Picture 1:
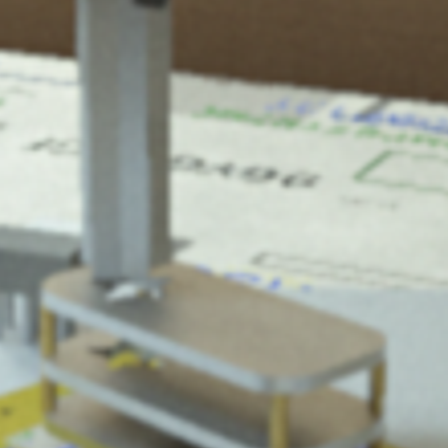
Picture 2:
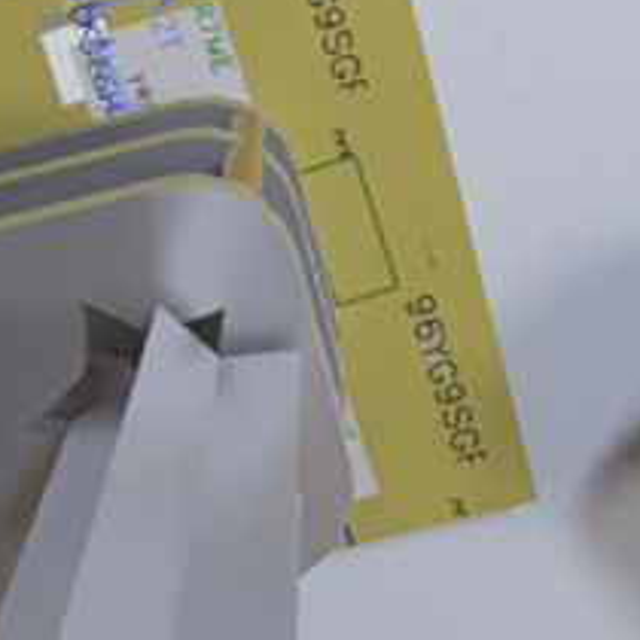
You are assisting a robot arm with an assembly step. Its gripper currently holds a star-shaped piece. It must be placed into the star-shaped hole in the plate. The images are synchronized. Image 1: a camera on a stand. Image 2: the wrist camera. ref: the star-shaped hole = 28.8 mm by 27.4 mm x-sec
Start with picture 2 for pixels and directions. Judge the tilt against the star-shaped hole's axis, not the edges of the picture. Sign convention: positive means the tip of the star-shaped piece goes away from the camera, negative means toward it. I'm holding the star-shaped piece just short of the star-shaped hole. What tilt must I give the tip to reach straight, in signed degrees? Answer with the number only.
-2
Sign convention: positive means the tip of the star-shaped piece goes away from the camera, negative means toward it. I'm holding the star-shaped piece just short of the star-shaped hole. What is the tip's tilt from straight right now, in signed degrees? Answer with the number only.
2
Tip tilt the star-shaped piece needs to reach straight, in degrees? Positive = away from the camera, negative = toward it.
-2°
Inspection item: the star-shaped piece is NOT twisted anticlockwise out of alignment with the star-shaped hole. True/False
True
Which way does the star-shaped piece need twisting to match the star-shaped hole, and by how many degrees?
Counterclockwise, 15°
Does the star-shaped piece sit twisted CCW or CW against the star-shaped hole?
It sits twisted 15° CW.
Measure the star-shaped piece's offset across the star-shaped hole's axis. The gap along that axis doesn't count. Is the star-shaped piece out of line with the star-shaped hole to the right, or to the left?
right
